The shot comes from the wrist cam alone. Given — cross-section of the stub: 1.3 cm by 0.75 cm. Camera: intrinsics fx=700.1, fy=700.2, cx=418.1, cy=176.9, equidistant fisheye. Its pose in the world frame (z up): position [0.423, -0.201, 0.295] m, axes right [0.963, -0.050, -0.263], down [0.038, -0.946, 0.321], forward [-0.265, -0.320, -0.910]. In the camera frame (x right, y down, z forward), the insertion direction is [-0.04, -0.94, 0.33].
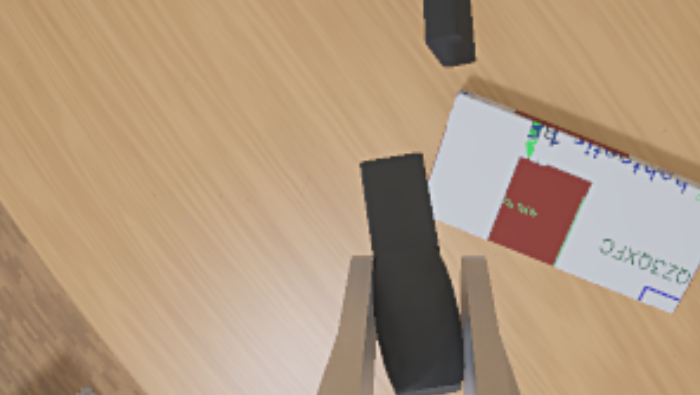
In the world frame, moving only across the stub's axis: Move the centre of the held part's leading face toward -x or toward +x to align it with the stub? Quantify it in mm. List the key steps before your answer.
Move to the right ≈ 12.8 mm, along [0.96, 0.00, -0.27]
Move further from the camera ≈ -4.2 mm, along [-0.21, -0.62, -0.76]
x: 12.8 × 0.96 + -4.2 × -0.21 = 13.2 mm
So: +x, 13.2 mm
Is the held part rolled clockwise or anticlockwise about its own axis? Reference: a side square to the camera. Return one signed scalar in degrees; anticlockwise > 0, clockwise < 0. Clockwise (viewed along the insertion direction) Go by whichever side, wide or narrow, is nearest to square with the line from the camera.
1
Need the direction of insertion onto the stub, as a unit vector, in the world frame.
[-0.16, 0.79, -0.59]
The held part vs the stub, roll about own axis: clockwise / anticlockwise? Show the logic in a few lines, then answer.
Across its leading end, its midline runs from (364, 178) to (424, 168)
Matched to the stub, that would run from (366, 181) to (422, 164)
So it's rolled about 18° clockwise
So: clockwise
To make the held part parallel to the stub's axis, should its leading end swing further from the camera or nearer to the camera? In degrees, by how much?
nearer, 3°
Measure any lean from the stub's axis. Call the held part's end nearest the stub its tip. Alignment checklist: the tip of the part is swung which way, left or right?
left
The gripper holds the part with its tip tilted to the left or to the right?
The tip is tilted to the left.
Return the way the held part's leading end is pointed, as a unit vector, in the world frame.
[-0.29, 0.75, -0.59]
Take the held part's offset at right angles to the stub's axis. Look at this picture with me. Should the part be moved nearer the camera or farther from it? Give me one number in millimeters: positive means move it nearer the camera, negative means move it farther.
+4.2 mm
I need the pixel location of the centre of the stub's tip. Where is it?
(451, 51)
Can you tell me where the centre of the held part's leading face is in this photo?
(394, 173)
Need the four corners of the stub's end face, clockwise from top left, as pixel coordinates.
(423, 41), (459, 33), (477, 61), (444, 68)
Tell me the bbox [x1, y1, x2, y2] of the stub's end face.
[423, 33, 477, 68]
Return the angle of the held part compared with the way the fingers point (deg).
41°
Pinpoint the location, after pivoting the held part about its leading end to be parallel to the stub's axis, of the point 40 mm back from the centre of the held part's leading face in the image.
(401, 376)
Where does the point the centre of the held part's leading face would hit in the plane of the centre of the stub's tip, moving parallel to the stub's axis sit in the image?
(391, 64)
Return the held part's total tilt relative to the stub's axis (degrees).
7°
